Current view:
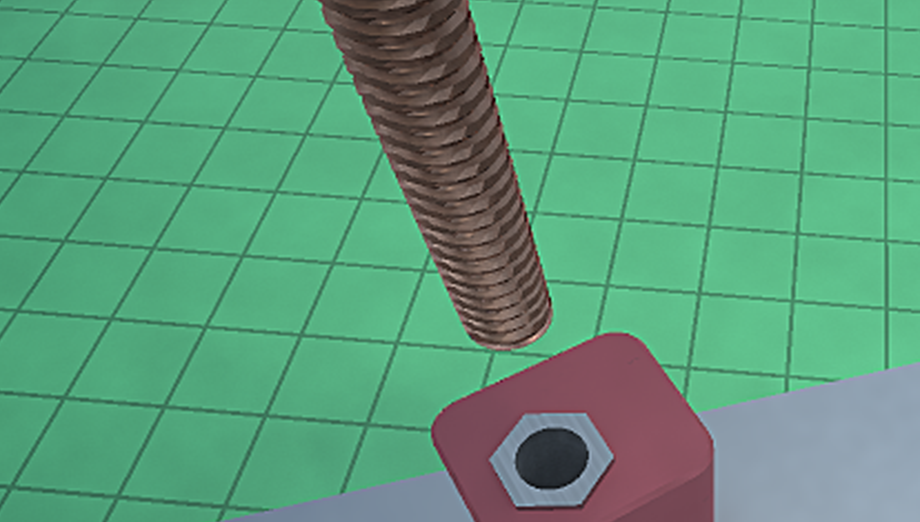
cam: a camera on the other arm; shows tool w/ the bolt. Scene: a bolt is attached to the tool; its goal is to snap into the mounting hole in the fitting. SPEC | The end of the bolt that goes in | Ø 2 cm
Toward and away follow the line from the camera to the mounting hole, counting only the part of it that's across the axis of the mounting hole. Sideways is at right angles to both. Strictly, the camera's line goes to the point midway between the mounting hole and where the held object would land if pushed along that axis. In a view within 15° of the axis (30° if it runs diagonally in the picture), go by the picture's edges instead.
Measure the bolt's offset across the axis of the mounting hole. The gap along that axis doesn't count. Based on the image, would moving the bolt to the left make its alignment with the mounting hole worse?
No
